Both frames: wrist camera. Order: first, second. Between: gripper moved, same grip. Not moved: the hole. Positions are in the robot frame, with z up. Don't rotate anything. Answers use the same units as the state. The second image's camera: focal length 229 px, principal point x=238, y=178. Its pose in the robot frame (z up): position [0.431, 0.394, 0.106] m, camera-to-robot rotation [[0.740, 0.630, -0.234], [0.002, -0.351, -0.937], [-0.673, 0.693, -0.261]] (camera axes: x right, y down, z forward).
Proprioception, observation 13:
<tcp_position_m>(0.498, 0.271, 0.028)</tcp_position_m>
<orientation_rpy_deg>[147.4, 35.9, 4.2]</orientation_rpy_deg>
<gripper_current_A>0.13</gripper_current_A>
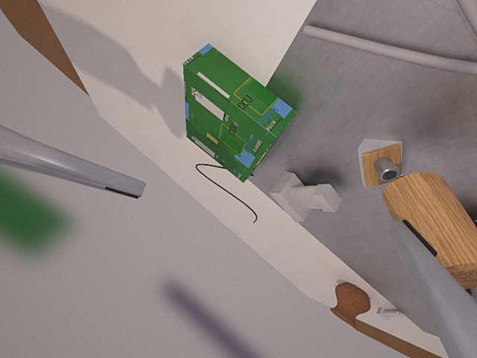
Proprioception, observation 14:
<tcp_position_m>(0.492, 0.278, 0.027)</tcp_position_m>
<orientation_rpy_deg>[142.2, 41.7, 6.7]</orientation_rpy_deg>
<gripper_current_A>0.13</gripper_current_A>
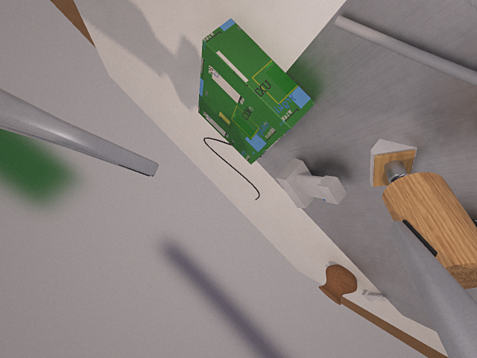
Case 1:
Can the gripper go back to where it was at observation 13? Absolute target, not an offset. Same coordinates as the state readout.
(0.498, 0.271, 0.028)
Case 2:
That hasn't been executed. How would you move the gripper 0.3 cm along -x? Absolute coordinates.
(0.489, 0.278, 0.027)
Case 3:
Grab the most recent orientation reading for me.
[142.2, 41.7, 6.7]
